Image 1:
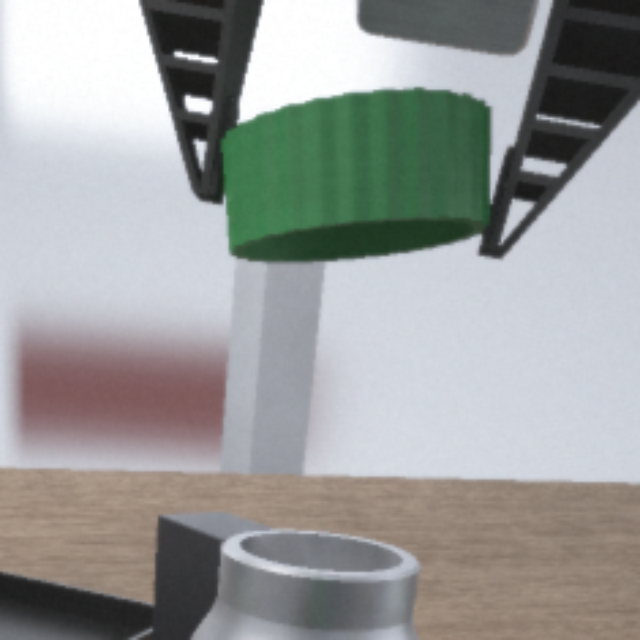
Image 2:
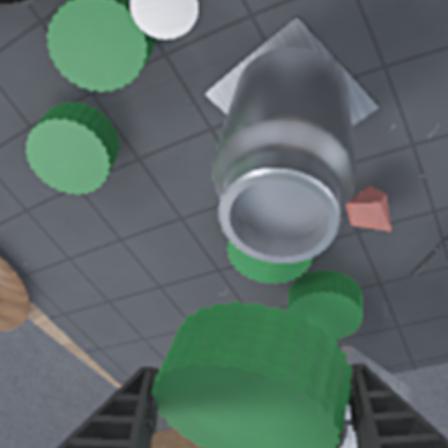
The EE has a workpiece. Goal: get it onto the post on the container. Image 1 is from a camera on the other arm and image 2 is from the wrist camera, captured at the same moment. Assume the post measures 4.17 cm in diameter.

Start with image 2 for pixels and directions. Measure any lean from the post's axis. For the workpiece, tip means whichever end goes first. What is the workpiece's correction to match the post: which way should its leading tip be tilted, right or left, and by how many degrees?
Left, 9 degrees
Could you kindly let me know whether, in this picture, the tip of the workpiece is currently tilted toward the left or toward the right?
The tip is tilted toward the right.
